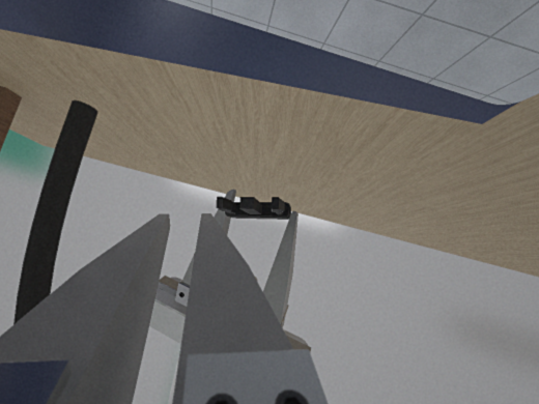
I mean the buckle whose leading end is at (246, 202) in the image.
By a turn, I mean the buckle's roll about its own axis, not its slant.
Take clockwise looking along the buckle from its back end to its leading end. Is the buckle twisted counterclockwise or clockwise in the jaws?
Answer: Clockwise
